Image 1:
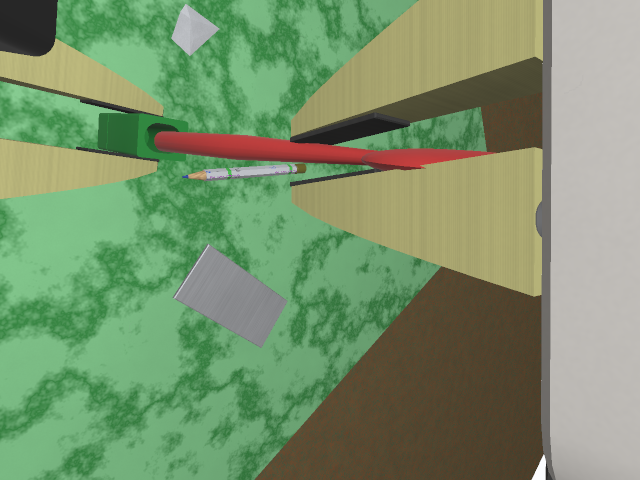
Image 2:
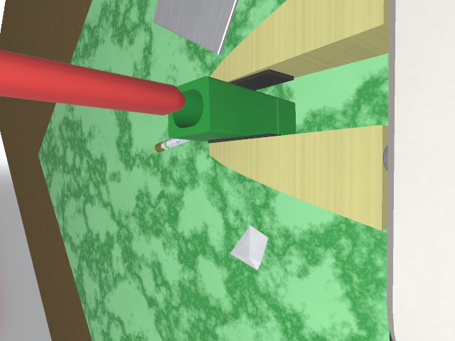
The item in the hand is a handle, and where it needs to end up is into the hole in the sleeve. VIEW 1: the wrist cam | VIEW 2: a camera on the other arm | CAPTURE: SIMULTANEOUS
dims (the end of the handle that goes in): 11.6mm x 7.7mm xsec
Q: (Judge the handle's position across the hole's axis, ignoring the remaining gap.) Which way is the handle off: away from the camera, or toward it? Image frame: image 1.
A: toward
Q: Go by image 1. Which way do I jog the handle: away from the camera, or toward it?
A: away
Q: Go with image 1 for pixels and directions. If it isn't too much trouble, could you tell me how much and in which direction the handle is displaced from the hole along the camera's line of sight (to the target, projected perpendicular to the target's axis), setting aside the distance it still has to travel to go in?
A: 2 mm toward the camera
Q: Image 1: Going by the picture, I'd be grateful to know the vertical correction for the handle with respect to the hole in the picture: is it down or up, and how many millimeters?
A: Up, 1 mm
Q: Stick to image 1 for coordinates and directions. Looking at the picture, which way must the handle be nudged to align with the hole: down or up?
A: Up
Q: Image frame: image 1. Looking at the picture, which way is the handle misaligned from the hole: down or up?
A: Down
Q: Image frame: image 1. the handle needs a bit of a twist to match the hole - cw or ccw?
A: cw
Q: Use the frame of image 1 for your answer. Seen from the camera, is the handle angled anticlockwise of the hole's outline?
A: Yes
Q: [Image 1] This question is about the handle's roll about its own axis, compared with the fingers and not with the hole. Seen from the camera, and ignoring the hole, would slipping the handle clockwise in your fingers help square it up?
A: Yes
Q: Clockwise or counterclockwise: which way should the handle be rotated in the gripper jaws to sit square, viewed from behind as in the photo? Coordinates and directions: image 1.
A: Clockwise
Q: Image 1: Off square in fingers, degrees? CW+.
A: -8°
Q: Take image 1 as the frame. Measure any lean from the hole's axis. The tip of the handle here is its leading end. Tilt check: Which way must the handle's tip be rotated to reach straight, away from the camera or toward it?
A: The tip must be rotated 3° away from the camera.
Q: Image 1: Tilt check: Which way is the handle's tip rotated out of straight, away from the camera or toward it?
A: The tip is rotated 3° toward the camera.
